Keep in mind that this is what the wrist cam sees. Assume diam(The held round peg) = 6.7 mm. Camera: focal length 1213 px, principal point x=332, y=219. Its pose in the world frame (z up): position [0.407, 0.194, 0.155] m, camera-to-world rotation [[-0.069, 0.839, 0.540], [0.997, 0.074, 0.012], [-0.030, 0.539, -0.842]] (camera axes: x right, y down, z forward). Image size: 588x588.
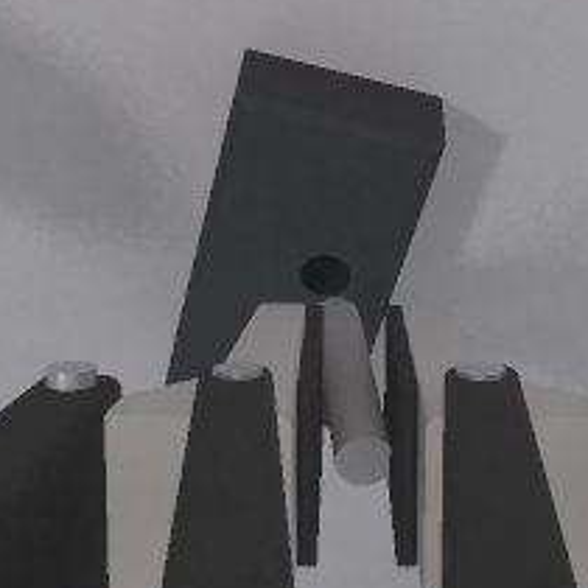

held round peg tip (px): x=335, y=319
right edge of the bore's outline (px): x=350, y=277
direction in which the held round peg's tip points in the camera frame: [-0.10, -0.40, 0.91]

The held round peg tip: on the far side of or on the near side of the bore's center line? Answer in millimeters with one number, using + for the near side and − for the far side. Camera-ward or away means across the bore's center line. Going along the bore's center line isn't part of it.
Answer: -2

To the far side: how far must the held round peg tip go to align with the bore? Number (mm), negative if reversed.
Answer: -2

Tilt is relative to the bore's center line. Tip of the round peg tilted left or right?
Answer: Left

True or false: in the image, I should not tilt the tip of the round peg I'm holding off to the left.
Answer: True
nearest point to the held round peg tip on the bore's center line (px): x=323, y=307

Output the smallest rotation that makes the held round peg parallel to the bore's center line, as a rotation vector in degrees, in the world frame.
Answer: [7, 9, 0]

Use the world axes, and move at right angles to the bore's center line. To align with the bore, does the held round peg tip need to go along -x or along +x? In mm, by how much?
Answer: -x, 2 mm
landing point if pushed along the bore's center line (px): x=336, y=287
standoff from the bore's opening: 7 mm

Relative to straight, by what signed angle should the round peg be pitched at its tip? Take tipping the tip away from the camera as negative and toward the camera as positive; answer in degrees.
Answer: +9°

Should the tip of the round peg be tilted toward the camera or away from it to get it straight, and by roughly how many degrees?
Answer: Toward the camera, 9°
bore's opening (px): x=325, y=275

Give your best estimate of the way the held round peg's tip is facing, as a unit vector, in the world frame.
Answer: [0.16, -0.12, -0.98]

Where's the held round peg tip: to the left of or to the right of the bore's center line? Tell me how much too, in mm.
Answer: right, 2 mm

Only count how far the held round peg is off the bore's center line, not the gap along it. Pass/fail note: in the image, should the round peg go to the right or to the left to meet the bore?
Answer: To the left
